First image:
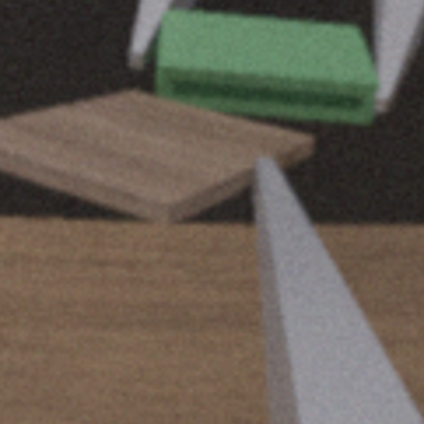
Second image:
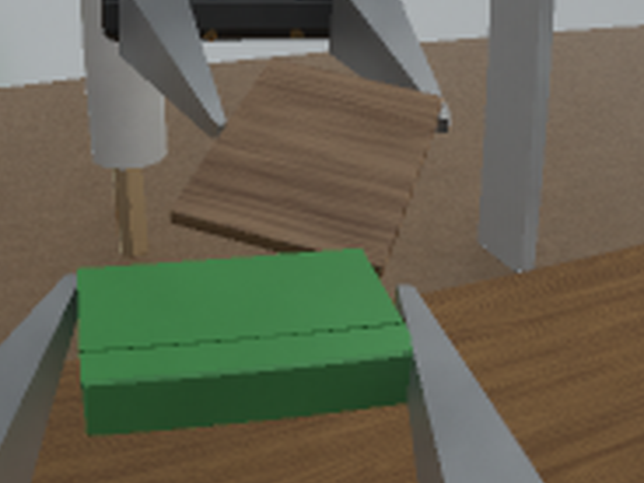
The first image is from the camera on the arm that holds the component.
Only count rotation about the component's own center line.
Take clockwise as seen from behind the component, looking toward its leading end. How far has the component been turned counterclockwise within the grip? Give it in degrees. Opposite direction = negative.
-5
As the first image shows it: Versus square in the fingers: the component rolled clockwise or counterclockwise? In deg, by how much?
5 degrees clockwise
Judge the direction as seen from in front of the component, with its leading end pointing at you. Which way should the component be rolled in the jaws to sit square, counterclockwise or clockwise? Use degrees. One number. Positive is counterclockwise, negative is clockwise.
-5
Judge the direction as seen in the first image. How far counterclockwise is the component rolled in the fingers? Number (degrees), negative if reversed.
-5
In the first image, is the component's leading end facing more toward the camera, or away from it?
away
